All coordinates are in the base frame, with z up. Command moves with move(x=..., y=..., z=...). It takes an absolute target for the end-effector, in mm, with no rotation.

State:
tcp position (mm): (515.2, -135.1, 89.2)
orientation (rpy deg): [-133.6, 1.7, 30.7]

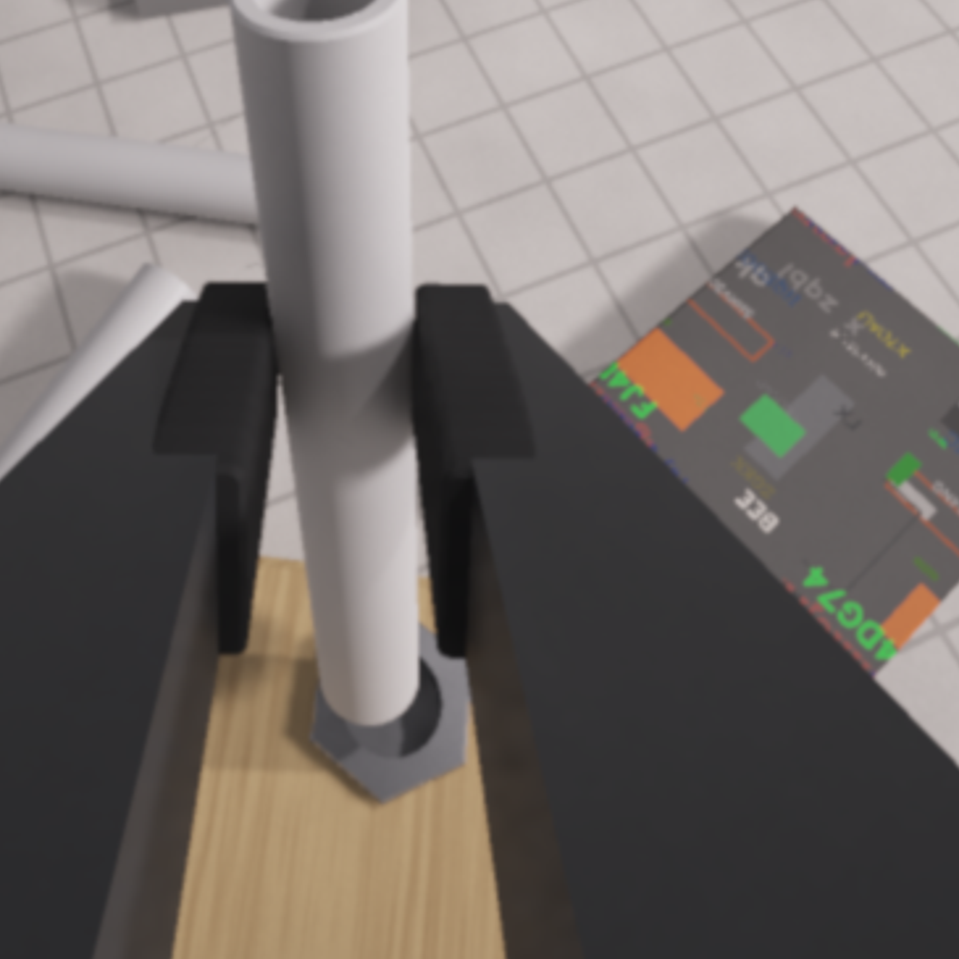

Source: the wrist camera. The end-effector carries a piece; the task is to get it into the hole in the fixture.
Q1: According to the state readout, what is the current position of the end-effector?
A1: (515.2, -135.1, 89.2)

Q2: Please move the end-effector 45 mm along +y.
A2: move(x=515.2, y=-90.1, z=89.2)
